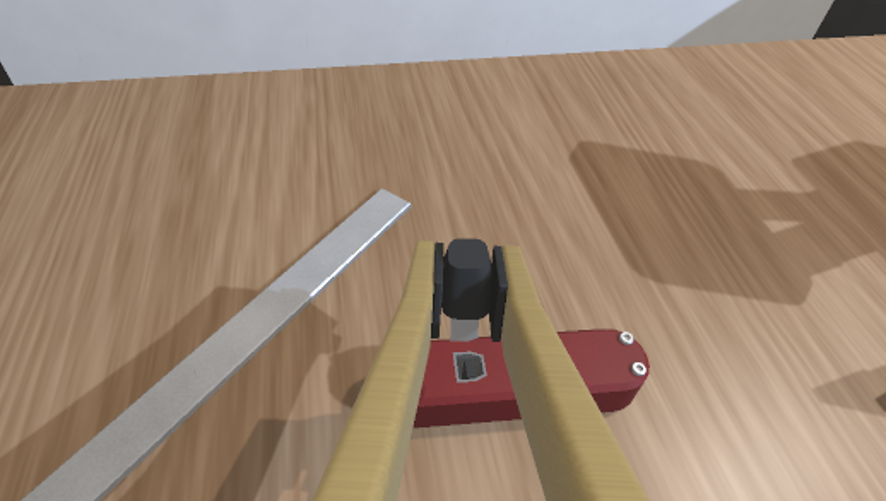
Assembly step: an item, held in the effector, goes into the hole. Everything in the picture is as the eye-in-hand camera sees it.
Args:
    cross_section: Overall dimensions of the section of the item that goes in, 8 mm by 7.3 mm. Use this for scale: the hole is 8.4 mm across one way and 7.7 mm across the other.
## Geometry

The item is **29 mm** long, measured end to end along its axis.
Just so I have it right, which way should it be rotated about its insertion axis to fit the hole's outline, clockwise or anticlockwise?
Anticlockwise
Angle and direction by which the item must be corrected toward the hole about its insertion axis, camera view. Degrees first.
8° counterclockwise
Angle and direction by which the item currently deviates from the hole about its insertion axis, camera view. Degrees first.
8° clockwise
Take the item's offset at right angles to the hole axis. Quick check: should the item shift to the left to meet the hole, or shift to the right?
It should shift to the right.
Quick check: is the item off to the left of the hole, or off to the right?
It's off to the left.
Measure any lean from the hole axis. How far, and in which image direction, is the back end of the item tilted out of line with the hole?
4° to the left
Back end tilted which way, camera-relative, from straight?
Away from the camera.
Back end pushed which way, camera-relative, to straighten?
Toward the camera.
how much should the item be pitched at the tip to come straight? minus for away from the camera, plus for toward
-5°
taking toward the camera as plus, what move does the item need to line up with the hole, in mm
-2 mm
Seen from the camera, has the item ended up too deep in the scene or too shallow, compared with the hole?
Too shallow
